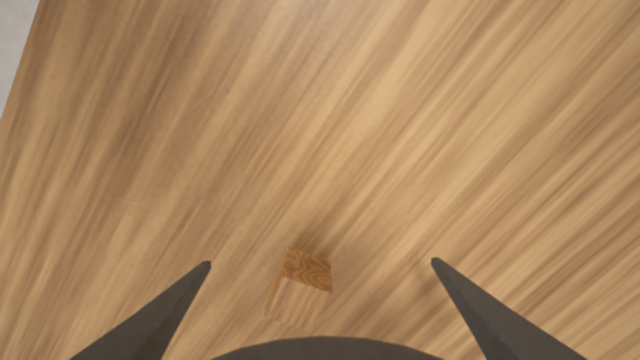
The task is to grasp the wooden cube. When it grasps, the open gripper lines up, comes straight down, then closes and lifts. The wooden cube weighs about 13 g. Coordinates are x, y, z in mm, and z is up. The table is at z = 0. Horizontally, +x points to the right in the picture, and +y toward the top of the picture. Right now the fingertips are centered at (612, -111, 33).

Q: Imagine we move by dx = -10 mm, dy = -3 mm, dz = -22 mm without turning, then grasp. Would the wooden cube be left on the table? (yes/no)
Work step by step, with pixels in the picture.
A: Open fingertips: (209, 244) and (396, 241)
Their height above the table: 12 mm
Way in: clear.
Between the pads: nothing. They close 7 mm to the side of it.
Answer: yes

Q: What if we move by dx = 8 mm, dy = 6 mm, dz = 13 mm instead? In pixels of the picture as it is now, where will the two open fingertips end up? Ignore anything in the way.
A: (216, 271) and (465, 267)

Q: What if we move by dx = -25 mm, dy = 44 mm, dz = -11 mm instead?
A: (152, 166) and (378, 163)

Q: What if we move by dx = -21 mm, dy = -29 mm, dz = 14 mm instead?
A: (159, 338) and (388, 335)
